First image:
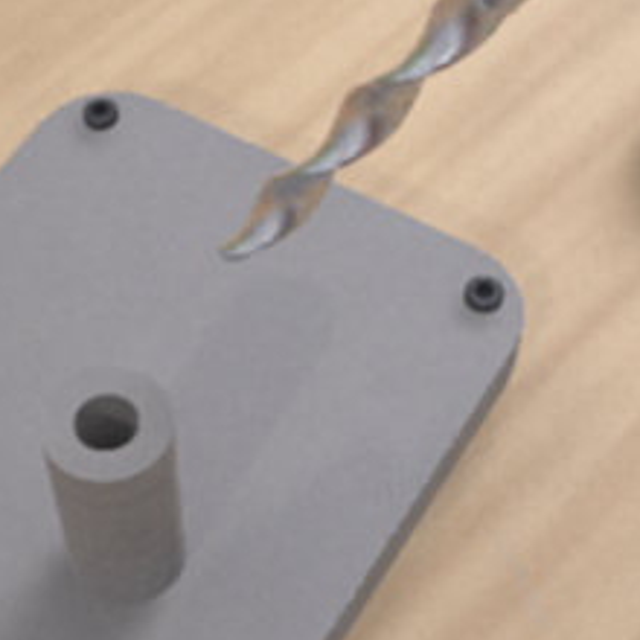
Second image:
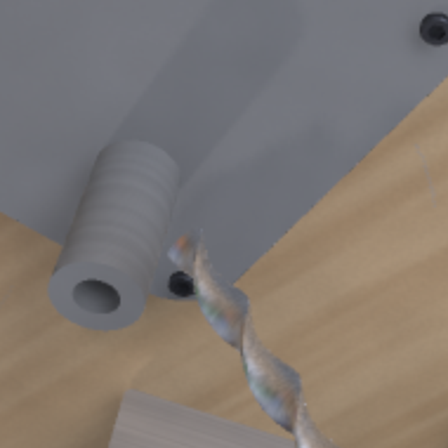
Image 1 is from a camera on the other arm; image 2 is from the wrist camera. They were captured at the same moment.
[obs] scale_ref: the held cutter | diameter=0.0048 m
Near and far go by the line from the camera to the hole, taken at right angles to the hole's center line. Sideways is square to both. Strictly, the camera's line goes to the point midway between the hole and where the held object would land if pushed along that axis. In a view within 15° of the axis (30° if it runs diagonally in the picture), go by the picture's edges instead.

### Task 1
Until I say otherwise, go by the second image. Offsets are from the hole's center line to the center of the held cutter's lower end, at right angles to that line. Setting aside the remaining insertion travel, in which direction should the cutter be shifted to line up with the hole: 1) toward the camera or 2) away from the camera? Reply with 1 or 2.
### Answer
2
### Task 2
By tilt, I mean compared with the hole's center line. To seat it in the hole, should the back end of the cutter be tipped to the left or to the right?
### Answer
left
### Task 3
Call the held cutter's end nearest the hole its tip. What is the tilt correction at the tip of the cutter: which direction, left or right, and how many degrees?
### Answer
Right, 31.5°
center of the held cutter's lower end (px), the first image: [238, 248]
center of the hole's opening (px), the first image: [106, 422]
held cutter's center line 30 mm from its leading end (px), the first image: [453, 27]
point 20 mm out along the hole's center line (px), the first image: [82, 278]
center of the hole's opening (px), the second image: [96, 297]
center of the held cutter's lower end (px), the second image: [185, 242]
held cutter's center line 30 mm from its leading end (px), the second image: [308, 435]
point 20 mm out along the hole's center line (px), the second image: [52, 428]
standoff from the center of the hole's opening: 4.4 mm
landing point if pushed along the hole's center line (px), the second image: [192, 216]
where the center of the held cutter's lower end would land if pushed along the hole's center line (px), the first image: [239, 279]
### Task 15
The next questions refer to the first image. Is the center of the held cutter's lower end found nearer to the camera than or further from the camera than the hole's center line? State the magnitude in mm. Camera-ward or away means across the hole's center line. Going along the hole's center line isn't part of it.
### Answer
further, 13.2 mm
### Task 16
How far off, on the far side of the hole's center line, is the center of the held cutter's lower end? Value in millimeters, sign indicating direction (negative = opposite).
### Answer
13.2
